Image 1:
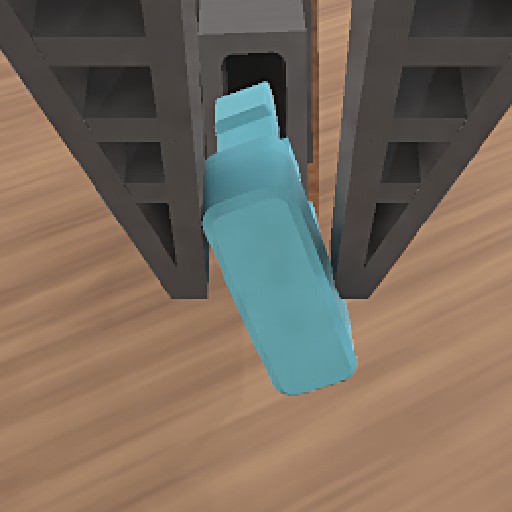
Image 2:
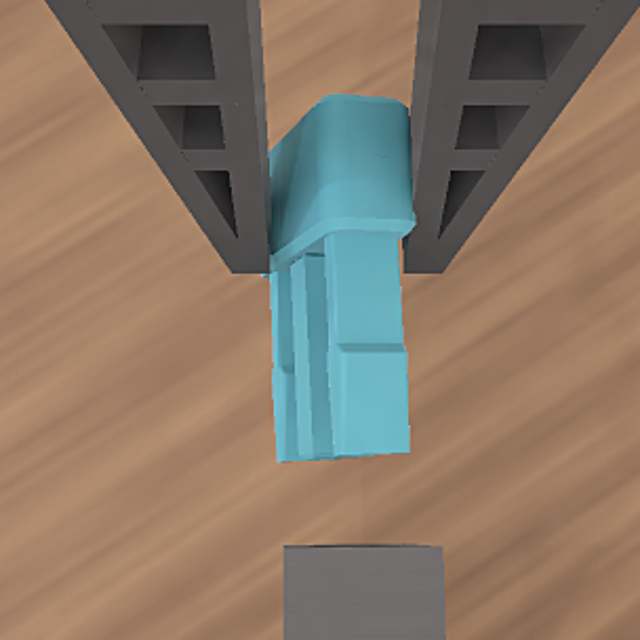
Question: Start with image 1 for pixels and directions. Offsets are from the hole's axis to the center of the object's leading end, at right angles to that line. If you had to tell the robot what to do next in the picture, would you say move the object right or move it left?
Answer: I'd say move it left.
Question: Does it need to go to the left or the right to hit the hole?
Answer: left
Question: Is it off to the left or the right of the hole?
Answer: right
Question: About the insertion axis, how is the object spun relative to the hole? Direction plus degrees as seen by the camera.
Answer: CCW 17.3°
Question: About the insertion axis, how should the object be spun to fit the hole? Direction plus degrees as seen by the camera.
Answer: CW 17.3°
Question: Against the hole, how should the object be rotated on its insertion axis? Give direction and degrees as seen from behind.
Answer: Clockwise 17.3°
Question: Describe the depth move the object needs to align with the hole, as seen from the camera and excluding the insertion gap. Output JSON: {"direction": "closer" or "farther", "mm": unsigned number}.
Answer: {"direction": "farther", "mm": 1.3}
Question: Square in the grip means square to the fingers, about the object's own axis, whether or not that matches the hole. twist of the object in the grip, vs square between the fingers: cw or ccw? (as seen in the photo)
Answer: ccw
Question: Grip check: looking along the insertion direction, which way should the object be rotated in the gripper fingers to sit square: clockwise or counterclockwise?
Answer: Clockwise
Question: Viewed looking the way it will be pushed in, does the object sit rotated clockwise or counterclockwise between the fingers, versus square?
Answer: counterclockwise
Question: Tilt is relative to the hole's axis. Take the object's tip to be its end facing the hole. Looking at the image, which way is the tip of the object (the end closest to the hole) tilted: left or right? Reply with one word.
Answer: left
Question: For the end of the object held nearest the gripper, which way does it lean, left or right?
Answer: right
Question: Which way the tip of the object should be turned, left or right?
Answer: It should be turned to the right.
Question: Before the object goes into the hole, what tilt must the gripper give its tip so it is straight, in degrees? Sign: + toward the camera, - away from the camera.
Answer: +2.5°
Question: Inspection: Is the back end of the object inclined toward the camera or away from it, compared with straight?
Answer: The back end is inclined 2.5° toward the camera.
